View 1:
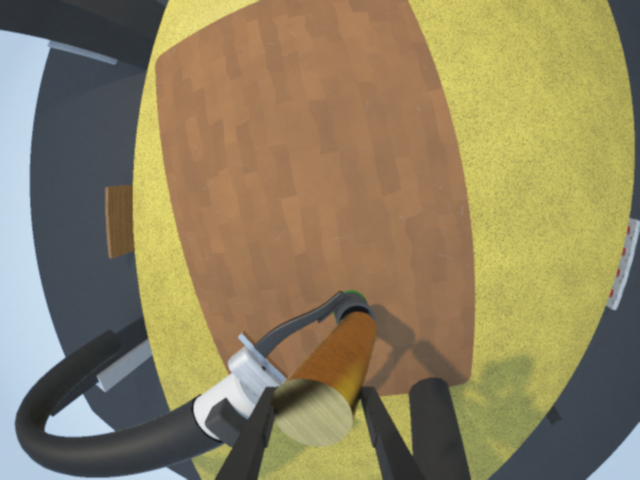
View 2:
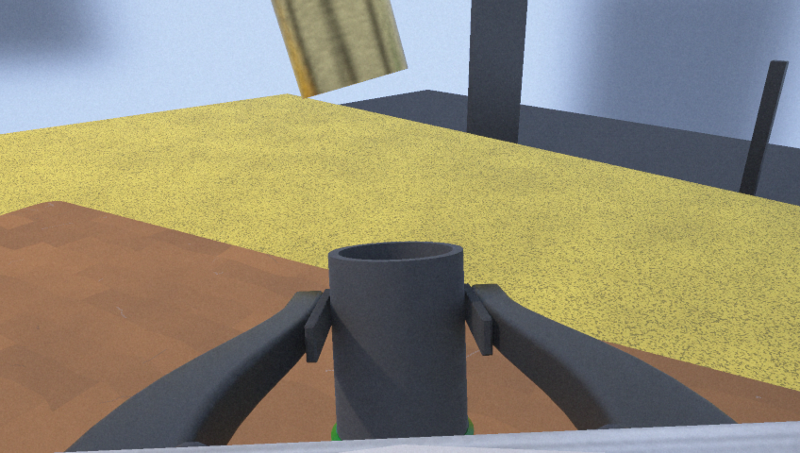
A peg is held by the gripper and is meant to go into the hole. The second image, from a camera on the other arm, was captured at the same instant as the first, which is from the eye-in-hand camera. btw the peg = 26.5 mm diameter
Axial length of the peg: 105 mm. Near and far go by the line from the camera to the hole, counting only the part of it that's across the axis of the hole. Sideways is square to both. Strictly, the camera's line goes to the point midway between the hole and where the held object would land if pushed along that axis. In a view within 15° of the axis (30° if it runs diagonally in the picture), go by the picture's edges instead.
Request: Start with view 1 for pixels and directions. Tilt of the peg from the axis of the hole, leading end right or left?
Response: Right
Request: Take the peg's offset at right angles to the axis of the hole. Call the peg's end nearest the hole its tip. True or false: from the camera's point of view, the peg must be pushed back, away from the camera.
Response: True
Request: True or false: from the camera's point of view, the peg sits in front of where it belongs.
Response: True
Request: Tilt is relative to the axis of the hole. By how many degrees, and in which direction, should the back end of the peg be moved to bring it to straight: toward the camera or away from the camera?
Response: 11°, away from the camera
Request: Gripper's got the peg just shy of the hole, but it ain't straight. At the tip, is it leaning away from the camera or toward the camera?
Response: Away
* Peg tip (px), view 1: [357, 330]
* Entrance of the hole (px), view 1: [356, 321]
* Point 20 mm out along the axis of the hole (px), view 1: [359, 329]
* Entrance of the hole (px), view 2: [395, 250]
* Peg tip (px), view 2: [355, 83]
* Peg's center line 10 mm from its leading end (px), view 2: [343, 41]
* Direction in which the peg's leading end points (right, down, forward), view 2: [0.27, 0.93, 0.26]
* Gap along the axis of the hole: 40.6 mm
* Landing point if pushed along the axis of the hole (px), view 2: [362, 251]
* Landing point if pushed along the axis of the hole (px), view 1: [351, 314]
